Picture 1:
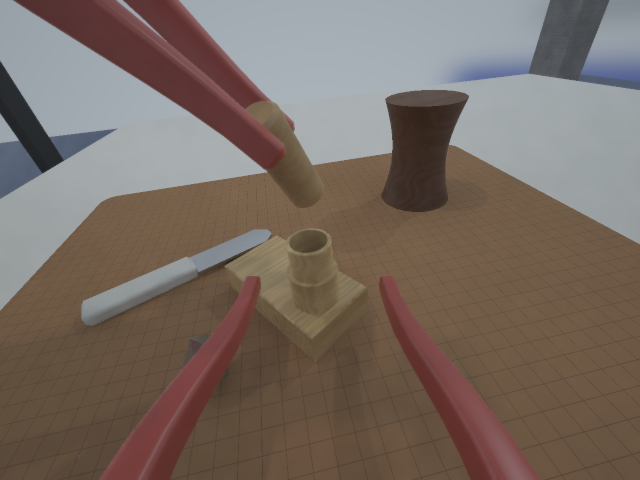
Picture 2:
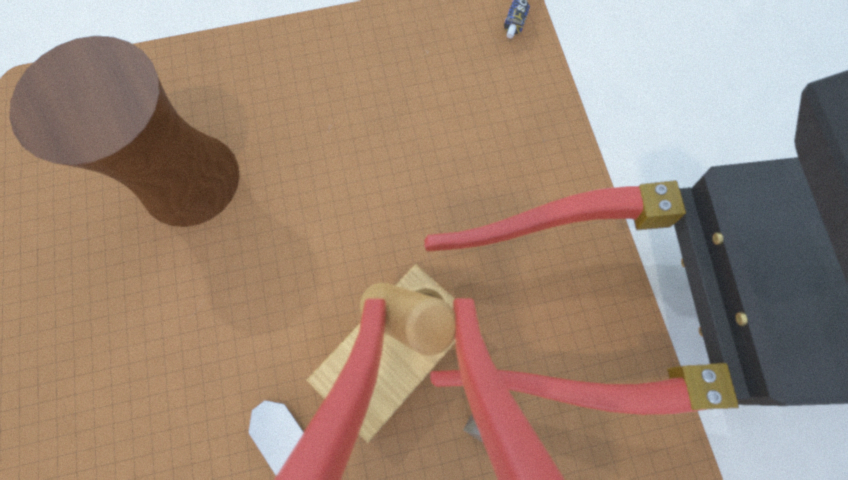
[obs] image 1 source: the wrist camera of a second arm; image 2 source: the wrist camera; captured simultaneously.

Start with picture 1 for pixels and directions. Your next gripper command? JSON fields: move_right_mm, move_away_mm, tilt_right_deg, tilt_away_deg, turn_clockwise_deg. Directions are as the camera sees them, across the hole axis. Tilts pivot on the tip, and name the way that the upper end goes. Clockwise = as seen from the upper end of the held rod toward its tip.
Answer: {"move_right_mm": -2.9, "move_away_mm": -18.4, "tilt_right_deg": 18, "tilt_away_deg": 24, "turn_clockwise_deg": 0}
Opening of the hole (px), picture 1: (308, 240)
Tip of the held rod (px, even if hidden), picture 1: (308, 194)
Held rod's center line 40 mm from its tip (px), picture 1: (266, 133)
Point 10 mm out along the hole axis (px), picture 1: (305, 222)
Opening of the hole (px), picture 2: (425, 308)
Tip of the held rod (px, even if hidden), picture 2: (379, 304)
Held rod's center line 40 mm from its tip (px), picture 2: (423, 323)
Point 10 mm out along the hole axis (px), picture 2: (425, 305)
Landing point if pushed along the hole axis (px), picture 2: (382, 308)
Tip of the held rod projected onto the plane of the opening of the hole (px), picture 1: (311, 219)
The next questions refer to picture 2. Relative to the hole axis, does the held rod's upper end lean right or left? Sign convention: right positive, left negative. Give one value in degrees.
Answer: 25
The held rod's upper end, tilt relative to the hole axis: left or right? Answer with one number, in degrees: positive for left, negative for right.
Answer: -25
